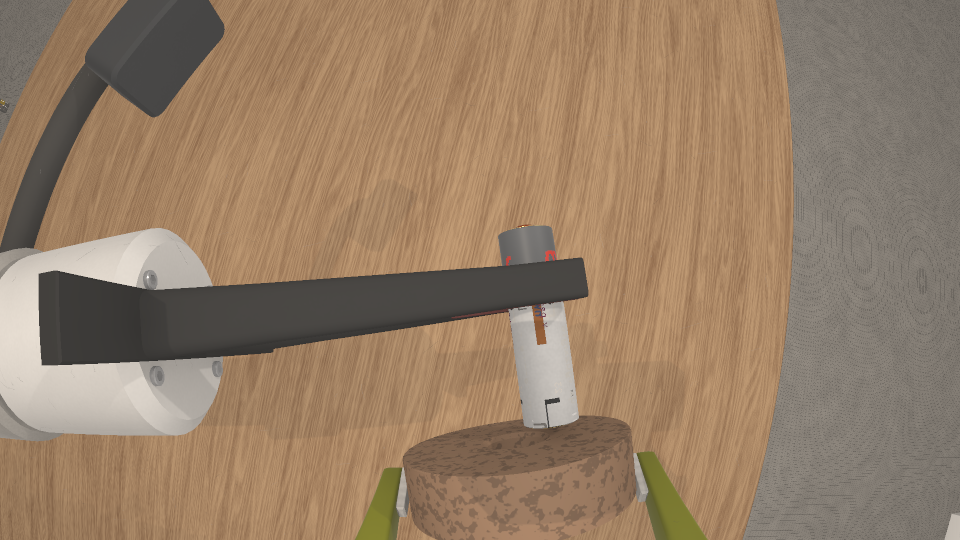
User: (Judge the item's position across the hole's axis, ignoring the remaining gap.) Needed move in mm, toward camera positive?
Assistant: 2 mm
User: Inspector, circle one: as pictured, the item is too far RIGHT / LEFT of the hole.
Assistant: Right
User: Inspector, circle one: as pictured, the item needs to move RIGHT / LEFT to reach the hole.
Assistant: Left
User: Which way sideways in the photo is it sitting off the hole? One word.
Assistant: right
